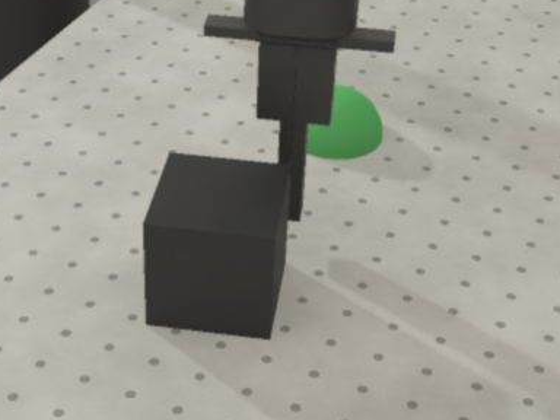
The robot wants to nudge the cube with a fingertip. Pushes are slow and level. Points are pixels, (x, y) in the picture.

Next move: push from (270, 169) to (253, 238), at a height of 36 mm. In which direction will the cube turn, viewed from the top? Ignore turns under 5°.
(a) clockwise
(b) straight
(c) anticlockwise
a
